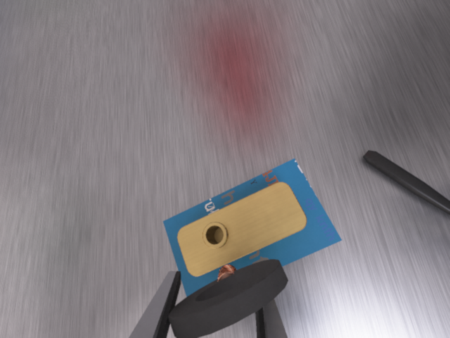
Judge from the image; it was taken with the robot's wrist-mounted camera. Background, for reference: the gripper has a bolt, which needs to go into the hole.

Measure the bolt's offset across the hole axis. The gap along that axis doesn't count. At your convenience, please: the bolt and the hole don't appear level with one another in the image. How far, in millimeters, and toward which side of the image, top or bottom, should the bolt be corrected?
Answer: Toward the top, 19.8 mm
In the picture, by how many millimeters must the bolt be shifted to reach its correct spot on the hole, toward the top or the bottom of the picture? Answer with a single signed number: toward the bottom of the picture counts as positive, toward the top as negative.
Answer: -19.8 mm
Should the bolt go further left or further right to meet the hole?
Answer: left
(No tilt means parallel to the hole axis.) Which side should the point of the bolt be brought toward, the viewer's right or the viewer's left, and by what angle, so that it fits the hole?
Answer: The viewer's right, 12°
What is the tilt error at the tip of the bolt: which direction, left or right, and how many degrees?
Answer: Left, 12°
